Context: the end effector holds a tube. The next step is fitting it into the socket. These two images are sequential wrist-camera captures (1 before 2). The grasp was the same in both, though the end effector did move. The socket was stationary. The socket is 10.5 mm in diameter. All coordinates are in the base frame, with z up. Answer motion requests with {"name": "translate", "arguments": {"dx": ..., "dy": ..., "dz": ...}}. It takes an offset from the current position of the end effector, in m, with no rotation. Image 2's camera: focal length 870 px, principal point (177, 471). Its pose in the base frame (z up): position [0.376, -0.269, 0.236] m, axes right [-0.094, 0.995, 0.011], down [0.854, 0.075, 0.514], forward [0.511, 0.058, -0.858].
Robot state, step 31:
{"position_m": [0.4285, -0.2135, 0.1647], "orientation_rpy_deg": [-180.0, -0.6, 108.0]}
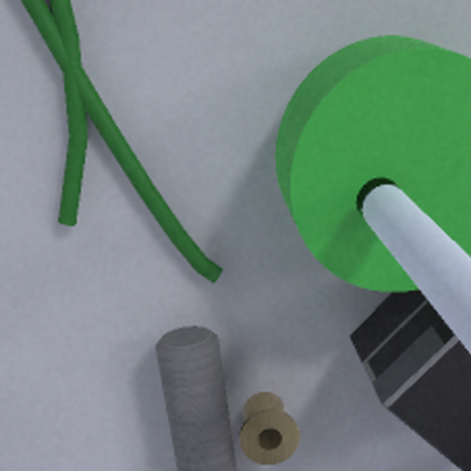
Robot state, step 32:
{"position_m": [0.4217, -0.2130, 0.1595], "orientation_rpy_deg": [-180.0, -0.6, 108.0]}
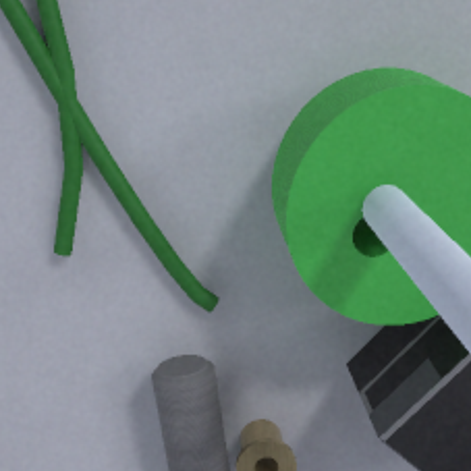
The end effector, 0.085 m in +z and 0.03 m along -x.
{"name": "translate", "arguments": {"dx": -0.0300, "dy": 0.0000, "dz": 0.0850}}
